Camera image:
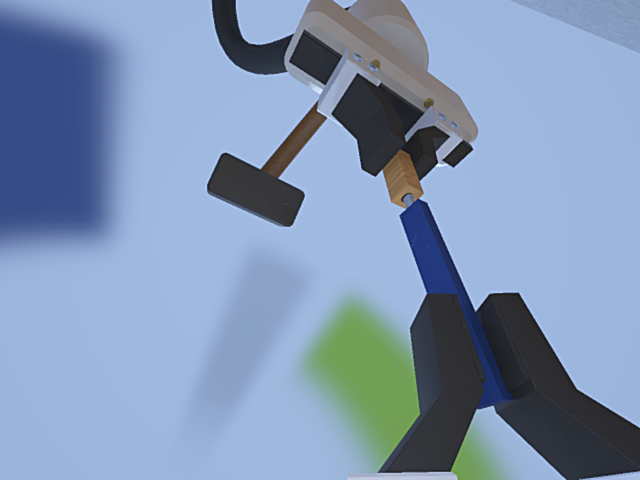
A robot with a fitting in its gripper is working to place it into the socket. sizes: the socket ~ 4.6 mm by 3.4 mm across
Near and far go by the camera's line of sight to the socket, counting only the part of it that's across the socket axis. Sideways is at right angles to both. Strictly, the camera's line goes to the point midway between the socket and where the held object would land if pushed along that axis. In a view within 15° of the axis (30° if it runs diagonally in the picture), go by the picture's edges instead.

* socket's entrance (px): (407, 197)
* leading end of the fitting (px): (408, 197)
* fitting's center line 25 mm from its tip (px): (431, 256)
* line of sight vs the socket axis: 46°
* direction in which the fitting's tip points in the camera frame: [-0.10, -0.78, 0.62]
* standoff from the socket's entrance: 3.8 mm
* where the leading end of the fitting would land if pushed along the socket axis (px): (405, 190)
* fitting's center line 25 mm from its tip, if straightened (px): (427, 254)
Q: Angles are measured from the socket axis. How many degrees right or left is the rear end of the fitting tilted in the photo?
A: 2° right.
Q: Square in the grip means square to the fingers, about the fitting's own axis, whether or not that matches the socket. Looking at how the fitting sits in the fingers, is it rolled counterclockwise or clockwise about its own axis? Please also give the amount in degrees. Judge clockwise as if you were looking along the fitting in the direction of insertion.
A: Can't tell exactly from this view: probably between 38° clockwise and 8° clockwise. A closer look or another angle would help.
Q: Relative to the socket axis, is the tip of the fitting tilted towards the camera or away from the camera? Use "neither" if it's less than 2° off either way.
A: towards
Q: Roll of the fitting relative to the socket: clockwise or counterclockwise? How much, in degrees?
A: Unclear from this view: somewhere between 28° clockwise and 3° counterclockwise. I'd look again from closer, or from another side.
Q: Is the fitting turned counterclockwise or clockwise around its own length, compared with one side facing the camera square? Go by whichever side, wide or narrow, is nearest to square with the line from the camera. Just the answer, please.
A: counterclockwise
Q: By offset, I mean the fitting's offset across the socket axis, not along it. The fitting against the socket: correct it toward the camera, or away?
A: away
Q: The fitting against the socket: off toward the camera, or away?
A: toward the camera
